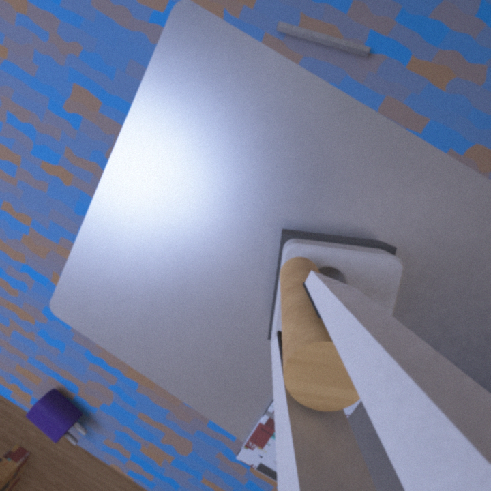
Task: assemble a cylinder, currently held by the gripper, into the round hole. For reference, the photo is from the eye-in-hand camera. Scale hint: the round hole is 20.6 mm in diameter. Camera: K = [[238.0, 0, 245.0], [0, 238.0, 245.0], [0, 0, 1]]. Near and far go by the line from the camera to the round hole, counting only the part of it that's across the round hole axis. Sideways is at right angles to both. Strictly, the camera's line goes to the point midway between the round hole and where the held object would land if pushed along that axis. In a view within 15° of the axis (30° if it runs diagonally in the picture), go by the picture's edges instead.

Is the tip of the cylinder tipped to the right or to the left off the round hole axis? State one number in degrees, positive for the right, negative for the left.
-0.4

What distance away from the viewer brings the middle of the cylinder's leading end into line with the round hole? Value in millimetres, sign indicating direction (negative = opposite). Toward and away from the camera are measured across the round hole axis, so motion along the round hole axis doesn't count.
+14

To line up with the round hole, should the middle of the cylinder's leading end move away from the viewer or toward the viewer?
away

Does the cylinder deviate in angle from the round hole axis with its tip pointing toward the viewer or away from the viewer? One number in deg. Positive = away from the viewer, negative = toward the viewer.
-3.5

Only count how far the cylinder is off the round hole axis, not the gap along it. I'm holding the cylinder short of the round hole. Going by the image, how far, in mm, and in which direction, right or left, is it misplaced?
12 mm, left

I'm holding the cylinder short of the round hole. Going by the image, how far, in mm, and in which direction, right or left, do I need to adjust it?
12 mm, right
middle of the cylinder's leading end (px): (299, 275)
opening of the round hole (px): (327, 284)
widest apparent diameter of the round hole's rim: 38 px
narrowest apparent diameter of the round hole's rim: 34 px
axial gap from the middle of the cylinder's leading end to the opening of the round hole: 10 mm
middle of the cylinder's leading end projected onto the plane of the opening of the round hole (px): (298, 269)
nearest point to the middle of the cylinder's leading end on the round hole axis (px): (330, 291)
